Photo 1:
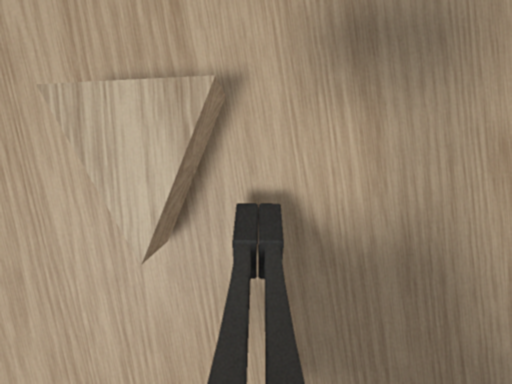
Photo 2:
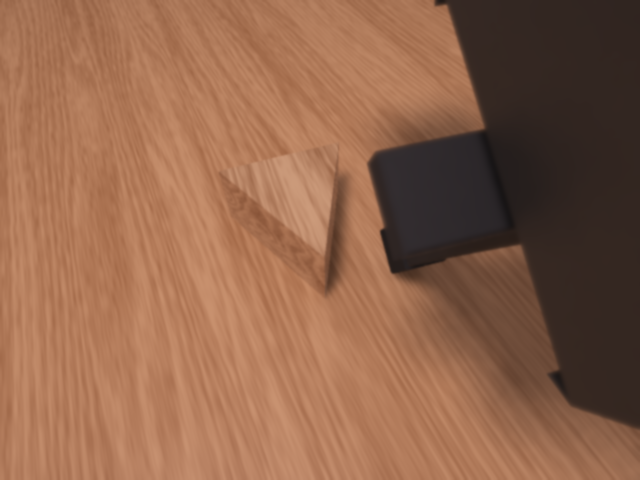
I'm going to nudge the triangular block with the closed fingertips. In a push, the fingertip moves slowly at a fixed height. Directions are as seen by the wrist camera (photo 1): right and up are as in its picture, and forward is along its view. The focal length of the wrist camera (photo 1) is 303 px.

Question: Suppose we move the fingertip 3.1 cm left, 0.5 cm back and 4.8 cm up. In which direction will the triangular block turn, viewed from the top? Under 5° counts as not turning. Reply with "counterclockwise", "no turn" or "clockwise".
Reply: counterclockwise

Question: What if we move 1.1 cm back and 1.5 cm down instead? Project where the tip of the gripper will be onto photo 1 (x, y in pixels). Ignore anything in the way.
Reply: [258, 268]

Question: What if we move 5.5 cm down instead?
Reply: [258, 364]
